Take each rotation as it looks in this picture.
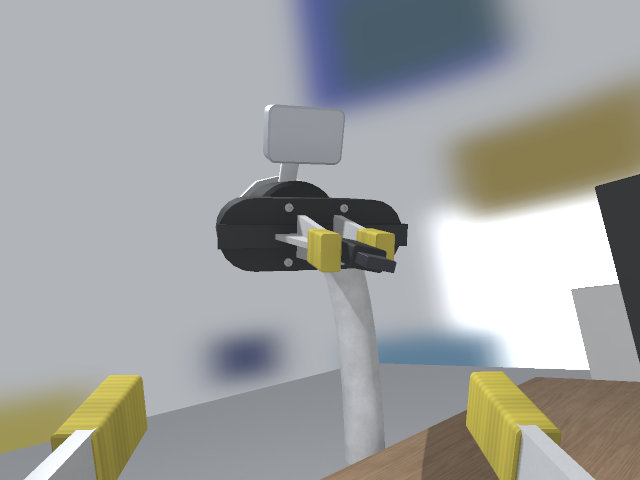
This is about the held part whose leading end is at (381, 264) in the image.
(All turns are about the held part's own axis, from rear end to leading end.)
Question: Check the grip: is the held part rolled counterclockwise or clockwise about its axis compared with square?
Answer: Clockwise

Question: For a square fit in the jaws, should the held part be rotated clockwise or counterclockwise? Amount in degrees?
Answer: Counterclockwise, 11.8 degrees
